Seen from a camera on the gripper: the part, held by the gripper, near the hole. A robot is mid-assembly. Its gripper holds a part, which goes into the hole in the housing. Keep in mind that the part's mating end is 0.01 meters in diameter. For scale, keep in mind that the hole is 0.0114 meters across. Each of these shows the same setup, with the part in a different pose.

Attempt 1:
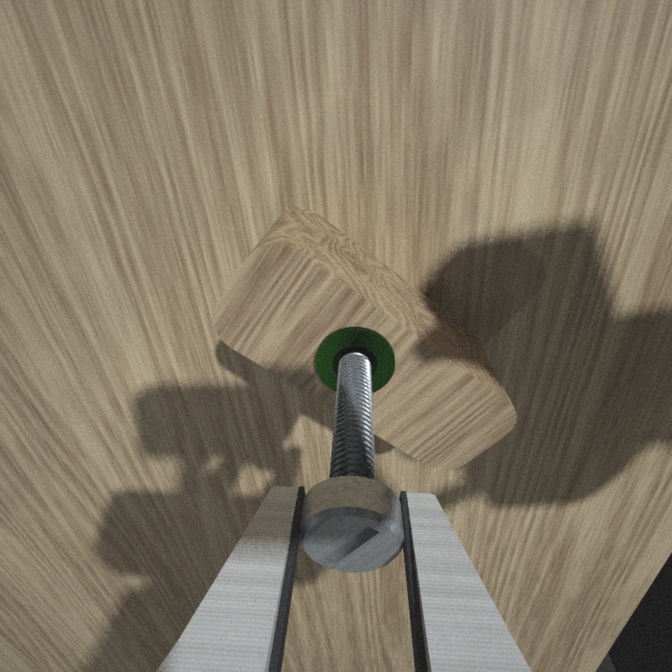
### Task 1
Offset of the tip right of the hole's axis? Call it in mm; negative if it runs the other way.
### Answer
0.0
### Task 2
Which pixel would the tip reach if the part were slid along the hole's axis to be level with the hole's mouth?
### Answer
(355, 364)
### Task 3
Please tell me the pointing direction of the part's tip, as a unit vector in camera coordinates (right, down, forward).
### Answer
[0.06, -0.50, 0.86]
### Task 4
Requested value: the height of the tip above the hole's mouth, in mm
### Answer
0.1

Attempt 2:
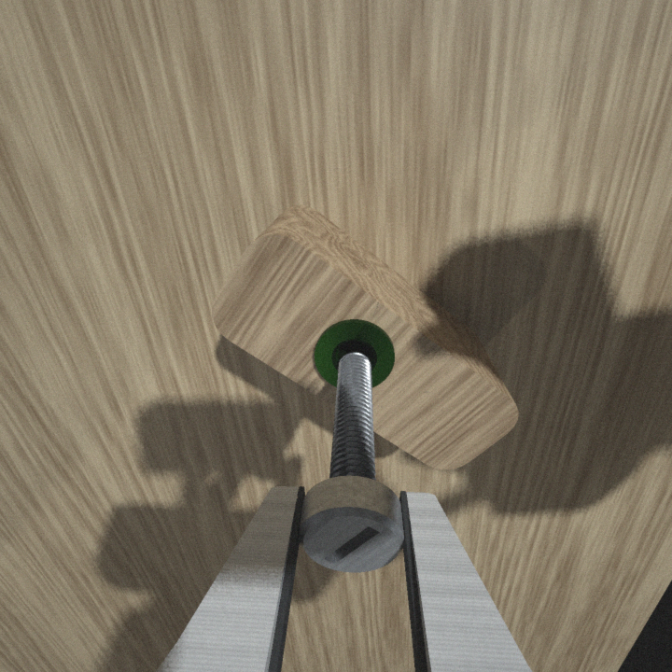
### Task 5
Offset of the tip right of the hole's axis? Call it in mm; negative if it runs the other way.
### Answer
0.3
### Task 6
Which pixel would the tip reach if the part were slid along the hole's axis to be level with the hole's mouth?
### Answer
(355, 364)
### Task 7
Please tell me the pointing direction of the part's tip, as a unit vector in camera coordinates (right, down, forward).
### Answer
[0.06, -0.50, 0.86]
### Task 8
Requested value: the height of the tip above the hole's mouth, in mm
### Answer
0.3

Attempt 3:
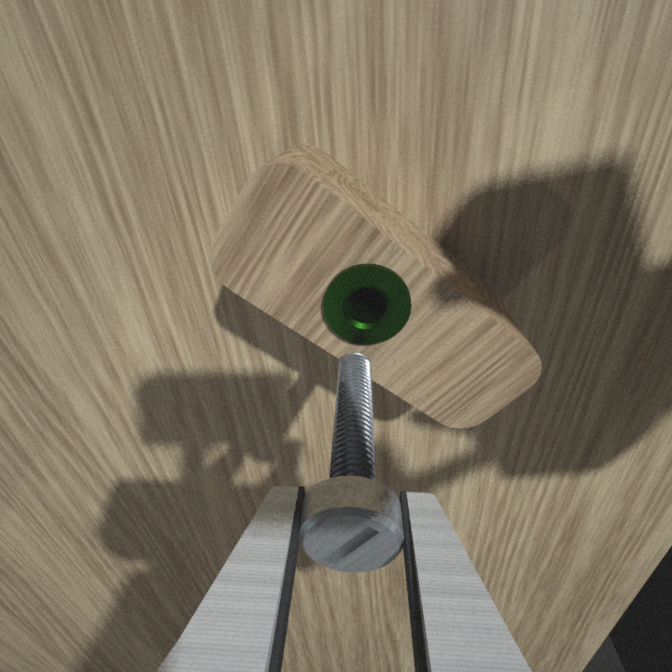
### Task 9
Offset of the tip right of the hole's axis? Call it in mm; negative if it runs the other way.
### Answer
-3.4
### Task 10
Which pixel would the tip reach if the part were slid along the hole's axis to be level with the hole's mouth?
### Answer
(355, 364)
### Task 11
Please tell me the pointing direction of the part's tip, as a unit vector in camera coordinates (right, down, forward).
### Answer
[0.06, -0.50, 0.86]
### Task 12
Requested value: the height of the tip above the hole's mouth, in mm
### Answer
0.3

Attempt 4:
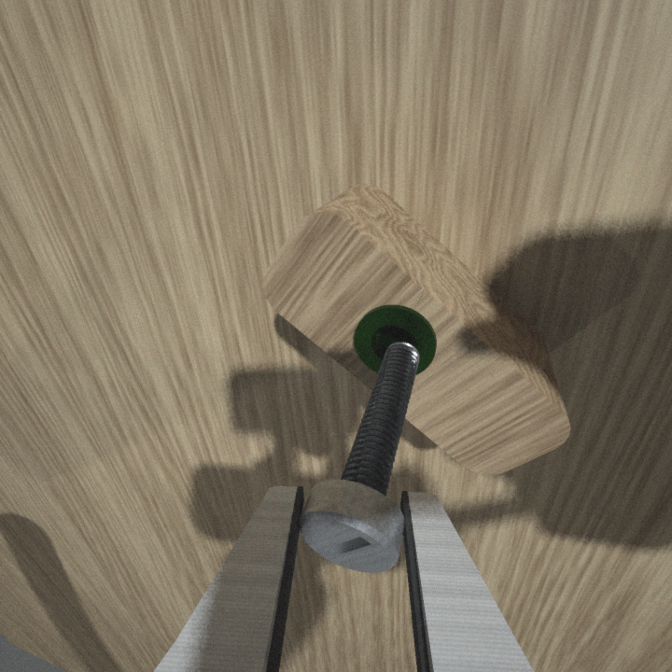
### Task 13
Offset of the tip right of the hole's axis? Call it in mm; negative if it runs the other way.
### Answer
3.4
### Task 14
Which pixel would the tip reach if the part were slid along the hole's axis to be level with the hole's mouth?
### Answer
(404, 349)
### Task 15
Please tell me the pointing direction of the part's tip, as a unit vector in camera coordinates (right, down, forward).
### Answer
[0.32, -0.58, 0.75]
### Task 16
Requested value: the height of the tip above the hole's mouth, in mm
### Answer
2.7

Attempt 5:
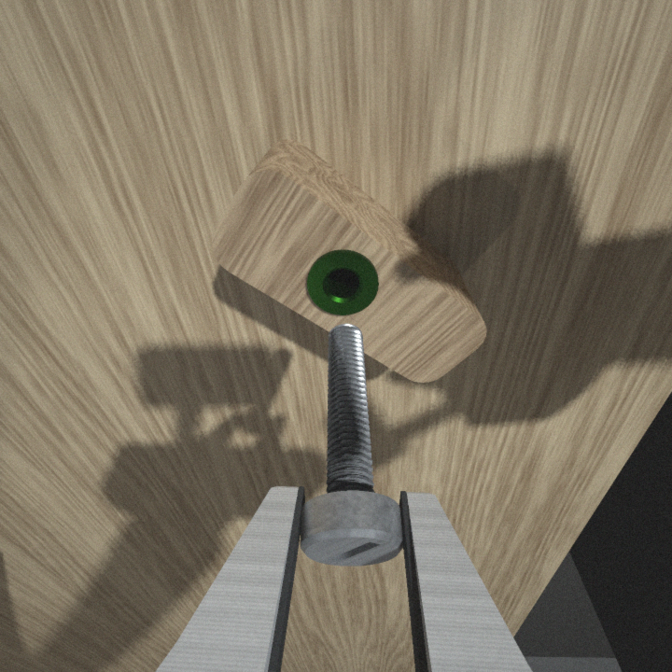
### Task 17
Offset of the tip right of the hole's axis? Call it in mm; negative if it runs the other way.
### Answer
1.2
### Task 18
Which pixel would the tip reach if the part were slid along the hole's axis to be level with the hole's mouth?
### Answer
(346, 288)
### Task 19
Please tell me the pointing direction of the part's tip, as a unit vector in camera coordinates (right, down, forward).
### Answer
[0.00, -0.70, 0.71]
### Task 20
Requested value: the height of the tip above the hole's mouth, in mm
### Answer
26.4

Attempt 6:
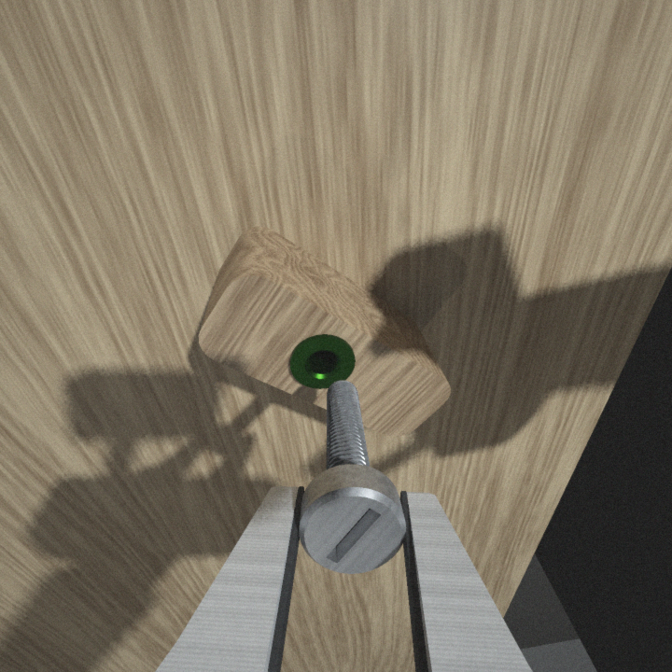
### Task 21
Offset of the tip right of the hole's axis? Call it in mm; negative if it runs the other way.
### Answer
4.9
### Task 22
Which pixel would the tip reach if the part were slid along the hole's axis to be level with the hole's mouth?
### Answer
(334, 351)
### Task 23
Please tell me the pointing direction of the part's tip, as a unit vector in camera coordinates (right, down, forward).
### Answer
[-0.02, -0.30, 0.95]
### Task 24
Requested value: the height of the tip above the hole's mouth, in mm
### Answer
22.5

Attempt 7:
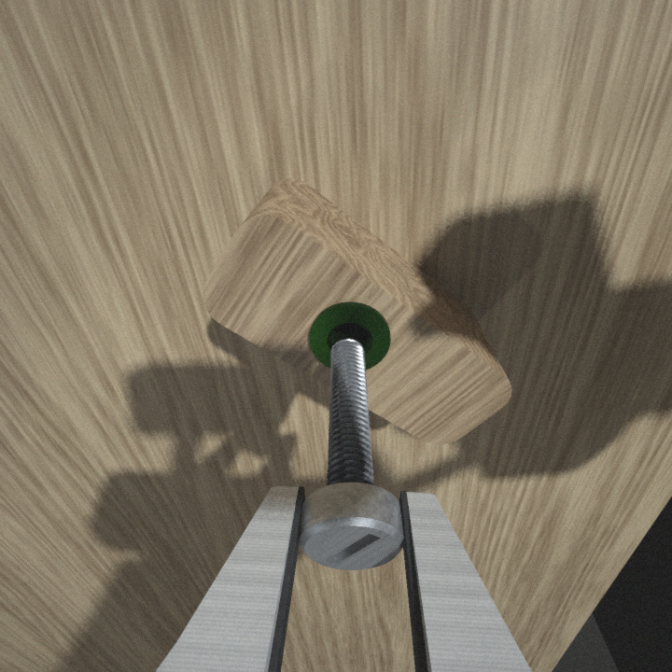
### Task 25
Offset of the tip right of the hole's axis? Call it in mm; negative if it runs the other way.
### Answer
-0.7
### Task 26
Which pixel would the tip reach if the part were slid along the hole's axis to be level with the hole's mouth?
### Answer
(347, 346)
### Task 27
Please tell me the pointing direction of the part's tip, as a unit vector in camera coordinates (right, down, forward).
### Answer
[0.01, -0.60, 0.80]
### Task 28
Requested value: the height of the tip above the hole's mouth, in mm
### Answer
2.5

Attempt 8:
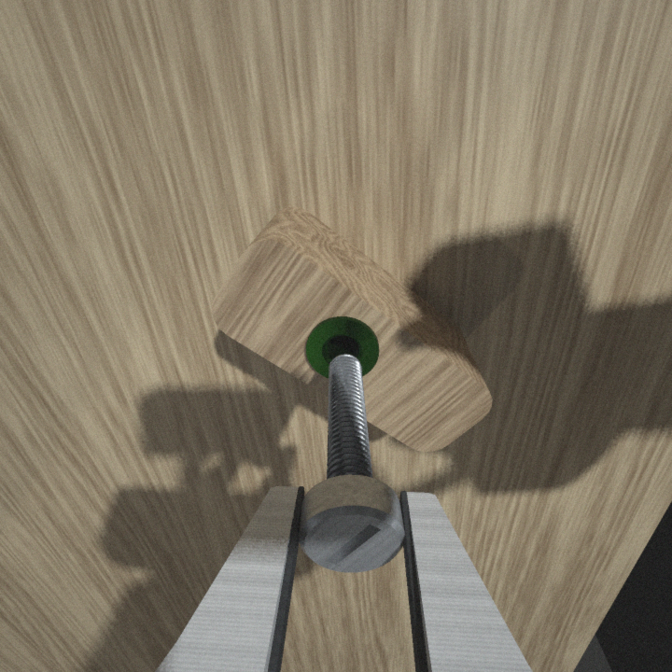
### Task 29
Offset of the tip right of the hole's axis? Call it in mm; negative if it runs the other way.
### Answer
1.3
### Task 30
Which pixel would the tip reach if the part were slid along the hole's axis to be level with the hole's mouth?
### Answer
(346, 348)
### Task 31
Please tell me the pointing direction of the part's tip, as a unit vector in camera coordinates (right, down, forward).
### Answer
[0.00, -0.49, 0.87]
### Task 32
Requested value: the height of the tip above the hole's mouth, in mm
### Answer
10.8
